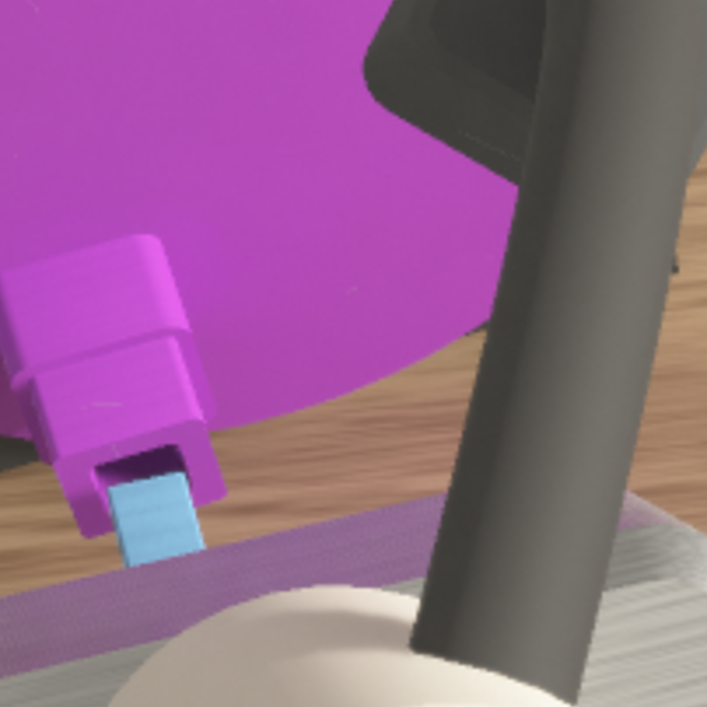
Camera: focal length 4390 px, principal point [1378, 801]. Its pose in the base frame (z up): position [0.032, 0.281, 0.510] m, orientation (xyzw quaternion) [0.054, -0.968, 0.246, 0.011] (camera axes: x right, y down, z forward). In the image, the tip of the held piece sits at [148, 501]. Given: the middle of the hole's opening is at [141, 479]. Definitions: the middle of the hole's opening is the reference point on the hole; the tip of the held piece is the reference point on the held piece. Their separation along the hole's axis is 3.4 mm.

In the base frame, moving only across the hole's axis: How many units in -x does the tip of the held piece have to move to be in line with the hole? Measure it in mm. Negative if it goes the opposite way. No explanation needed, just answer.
0.0

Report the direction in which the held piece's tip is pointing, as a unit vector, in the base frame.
[0.43, -0.90, 0.01]

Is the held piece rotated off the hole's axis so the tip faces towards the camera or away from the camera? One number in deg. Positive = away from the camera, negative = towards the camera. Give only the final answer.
-1

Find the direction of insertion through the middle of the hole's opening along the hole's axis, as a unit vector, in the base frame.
[0.46, -0.89, 0.00]

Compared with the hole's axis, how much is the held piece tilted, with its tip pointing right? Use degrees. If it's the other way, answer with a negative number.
+2

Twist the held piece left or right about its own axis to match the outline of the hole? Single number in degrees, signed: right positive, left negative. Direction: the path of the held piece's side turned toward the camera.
-5

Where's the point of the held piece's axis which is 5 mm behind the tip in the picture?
[157, 533]

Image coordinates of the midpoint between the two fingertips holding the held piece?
[177, 609]

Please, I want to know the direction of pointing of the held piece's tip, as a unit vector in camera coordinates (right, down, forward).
[-0.34, -0.84, 0.42]

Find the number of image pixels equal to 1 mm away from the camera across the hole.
4.6

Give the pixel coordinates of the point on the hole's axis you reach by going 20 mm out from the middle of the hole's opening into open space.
[183, 607]

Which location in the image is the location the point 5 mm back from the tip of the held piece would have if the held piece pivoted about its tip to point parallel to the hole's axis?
[158, 532]

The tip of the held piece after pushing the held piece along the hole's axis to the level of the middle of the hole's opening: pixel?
[141, 479]

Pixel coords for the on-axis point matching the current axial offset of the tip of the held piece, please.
[148, 500]
